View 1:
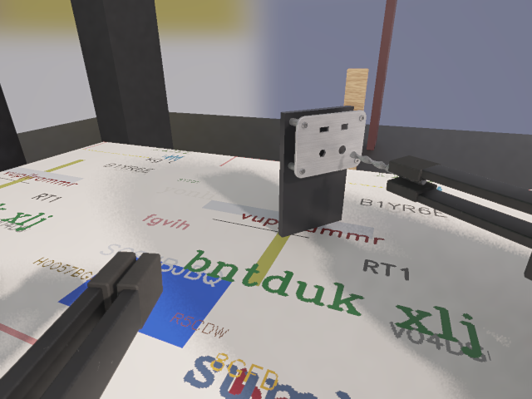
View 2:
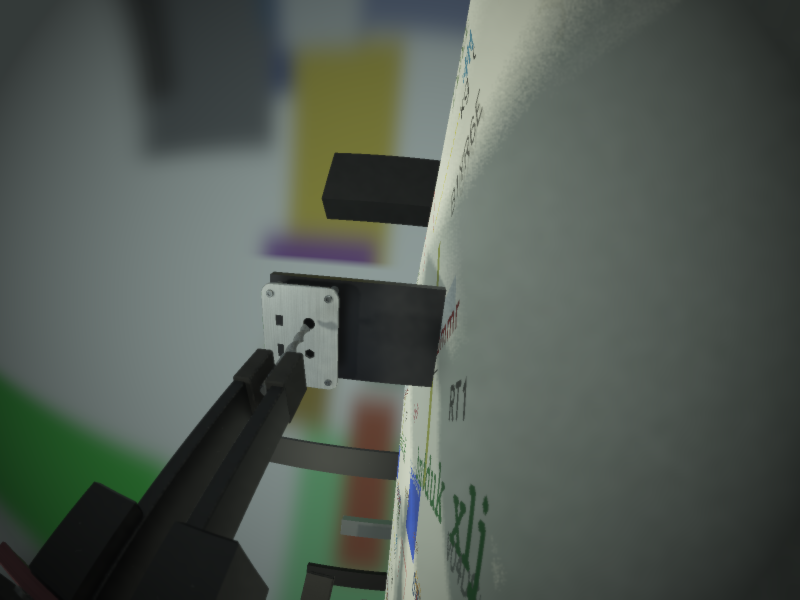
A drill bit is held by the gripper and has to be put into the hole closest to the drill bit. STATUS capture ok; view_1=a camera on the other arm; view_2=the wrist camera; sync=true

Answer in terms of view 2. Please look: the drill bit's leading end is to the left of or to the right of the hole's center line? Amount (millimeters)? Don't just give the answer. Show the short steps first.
Leading end at [306, 327], hole at [308, 323]
Gap along the axis ≈ 8.5 mm
Pushed straight in, it lands at [310, 321]
Its miss has a component of 2.3 px to the right
Scale that way ≈ 1.79 px/mm
Offset = 2.3 / 1.79 = 1.3 mm
So: 1.3 mm right
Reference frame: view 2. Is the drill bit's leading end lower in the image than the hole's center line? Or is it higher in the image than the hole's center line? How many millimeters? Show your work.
Leading end at [306, 327], hole at [308, 323]
Gap along the axis ≈ 8.5 mm
Pushed straight in, it lands at [310, 321]
Its miss has a component of 2.5 px toward the top of the picture
Scale that way ≈ 1.76 px/mm
Offset = 2.5 / 1.76 = 1.4 mm
So: 1.4 mm higher
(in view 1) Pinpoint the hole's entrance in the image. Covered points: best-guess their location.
[342, 149]
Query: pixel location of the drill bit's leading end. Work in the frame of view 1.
[351, 153]
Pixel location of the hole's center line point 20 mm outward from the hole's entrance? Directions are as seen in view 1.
[361, 156]
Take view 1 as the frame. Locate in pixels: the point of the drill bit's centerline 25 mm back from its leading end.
[378, 164]
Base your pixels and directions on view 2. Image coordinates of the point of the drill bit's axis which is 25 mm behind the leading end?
[292, 349]
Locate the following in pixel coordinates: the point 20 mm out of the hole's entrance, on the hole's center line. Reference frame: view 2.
[297, 339]
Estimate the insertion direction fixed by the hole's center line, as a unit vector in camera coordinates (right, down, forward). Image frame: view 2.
[0.03, -0.32, 0.95]
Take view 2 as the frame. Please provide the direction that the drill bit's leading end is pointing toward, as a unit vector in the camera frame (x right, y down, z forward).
[0.00, -0.31, 0.95]
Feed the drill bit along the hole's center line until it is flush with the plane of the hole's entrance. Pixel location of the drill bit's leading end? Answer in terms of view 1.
[343, 151]
